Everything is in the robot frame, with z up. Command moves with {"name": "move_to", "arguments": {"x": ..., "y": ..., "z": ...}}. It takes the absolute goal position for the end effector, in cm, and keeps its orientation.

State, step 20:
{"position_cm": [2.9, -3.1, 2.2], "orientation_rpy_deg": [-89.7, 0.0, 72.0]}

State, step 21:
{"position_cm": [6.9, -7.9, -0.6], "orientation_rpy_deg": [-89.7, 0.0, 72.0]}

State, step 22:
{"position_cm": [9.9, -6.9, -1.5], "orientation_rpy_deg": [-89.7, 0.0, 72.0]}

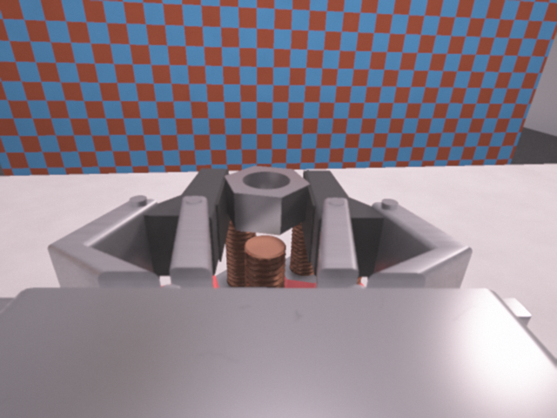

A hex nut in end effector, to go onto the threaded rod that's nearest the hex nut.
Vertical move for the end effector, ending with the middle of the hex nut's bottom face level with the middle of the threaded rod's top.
{"name": "move_to", "arguments": {"x": 9.9, "y": -6.9, "z": -2.7}}

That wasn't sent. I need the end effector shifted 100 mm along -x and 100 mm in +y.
{"name": "move_to", "arguments": {"x": -0.1, "y": 3.1, "z": -1.5}}

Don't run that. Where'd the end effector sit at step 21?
[6.9, -7.9, -0.6]
